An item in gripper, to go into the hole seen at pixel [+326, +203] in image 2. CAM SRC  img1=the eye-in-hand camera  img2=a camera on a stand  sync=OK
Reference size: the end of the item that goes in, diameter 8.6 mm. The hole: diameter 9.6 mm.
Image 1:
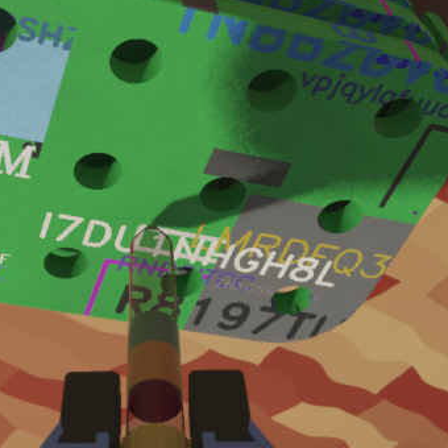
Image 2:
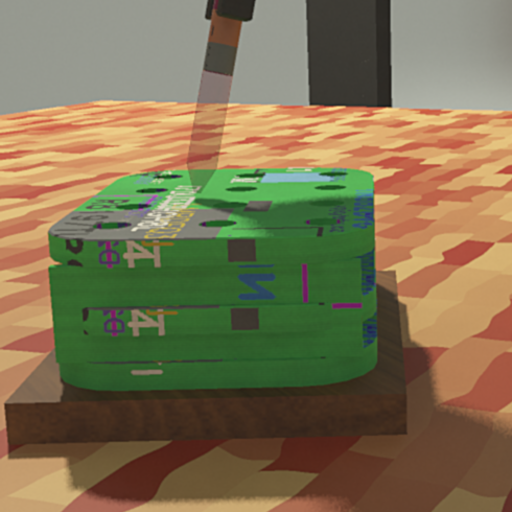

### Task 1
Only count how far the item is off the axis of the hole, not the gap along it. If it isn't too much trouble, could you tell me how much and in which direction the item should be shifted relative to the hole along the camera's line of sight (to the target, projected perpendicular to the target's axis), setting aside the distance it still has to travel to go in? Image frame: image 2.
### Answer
15.9 mm toward the camera
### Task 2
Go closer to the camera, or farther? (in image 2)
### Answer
Closer.
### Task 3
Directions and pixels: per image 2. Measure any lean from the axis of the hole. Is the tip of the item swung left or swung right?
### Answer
It's swung left.
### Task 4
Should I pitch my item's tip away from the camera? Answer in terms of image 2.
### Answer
Yes.
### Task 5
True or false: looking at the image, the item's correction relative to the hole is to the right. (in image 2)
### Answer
True
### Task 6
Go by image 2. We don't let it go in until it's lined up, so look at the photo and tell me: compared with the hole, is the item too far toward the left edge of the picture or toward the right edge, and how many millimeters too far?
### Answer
Toward the left edge, 35.9 mm
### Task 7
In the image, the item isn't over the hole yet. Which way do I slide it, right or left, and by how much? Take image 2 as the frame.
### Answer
Right, 35.9 mm
